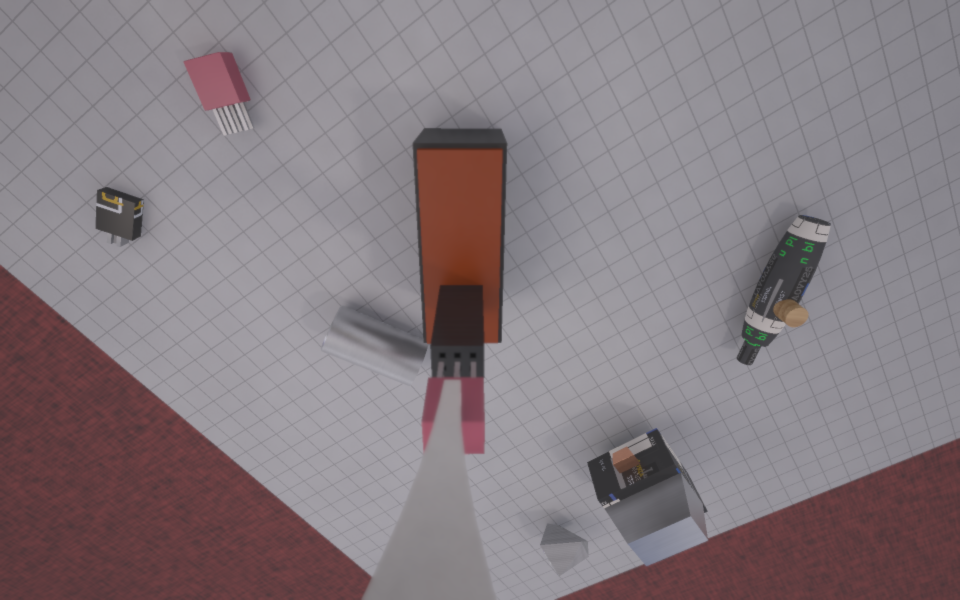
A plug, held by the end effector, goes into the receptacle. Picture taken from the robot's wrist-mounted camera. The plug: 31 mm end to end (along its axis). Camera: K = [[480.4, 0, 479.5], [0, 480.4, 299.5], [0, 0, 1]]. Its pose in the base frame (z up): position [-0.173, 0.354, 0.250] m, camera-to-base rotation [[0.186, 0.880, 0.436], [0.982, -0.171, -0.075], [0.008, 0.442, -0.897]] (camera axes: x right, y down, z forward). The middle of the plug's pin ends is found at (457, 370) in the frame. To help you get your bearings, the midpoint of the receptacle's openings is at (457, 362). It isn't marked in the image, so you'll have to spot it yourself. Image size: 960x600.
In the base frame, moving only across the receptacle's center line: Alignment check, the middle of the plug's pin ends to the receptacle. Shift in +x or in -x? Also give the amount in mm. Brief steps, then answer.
Move right ≈ -0.1 mm, along [0.25, 0.97, 0.00]
Move away from the camera ≈ 2.3 mm, along [0.97, -0.25, 0.00]
x: -0.1 × 0.25 + 2.3 × 0.97 = 2.2 mm
=> +x, 2.2 mm

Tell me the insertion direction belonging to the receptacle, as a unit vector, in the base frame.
[0.00, 0.00, -1.00]

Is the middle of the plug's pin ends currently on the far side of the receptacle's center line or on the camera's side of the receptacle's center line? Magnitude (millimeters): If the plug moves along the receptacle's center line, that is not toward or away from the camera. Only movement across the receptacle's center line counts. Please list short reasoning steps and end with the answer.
Tip at (457, 370), receptacle at (457, 362)
Gap along the axis ≈ 8.4 mm
Pushed straight in, it lands at (458, 356)
Its miss has a component of 5.9 px towards the camera
Scale that way ≈ 2.52 px/mm
Offset = 5.9 / 2.52 = 2.3 mm
=> Camera's side, 2.3 mm

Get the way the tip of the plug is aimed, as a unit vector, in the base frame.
[0.00, 0.00, -1.00]

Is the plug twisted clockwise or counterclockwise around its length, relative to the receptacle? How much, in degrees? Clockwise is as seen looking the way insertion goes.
0°

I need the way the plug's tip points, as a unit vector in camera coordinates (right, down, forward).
[-0.01, -0.44, 0.90]
